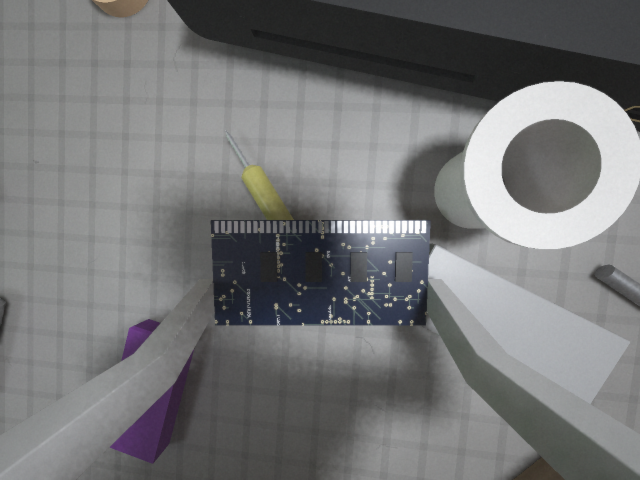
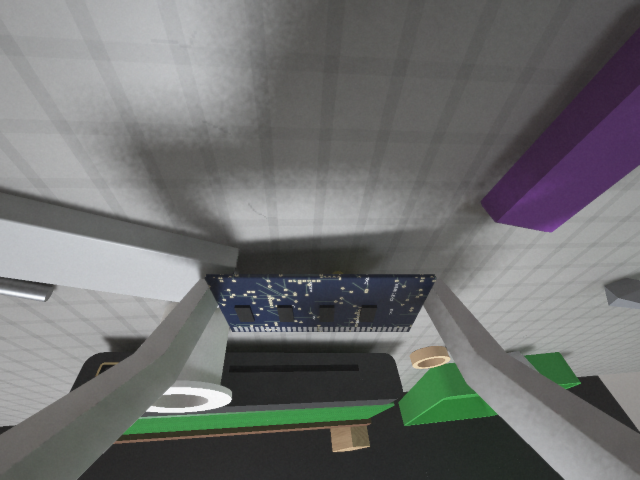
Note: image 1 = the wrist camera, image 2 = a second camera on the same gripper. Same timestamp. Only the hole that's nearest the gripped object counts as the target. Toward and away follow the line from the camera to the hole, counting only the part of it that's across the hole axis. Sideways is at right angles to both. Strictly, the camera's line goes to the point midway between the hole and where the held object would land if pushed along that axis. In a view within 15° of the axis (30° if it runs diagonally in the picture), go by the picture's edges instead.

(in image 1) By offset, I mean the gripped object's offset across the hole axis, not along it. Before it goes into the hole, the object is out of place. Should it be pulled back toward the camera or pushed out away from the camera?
Pushed out

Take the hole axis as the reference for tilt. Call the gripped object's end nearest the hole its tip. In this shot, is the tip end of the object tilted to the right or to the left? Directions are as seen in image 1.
It's tilted to the left.

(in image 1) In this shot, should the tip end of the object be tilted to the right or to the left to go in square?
It should be tilted to the right.

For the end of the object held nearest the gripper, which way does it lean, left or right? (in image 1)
right

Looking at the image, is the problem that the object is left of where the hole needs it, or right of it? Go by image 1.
It's right of it.

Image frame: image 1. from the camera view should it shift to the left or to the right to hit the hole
to the left

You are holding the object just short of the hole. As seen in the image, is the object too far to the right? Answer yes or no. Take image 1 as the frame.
Yes
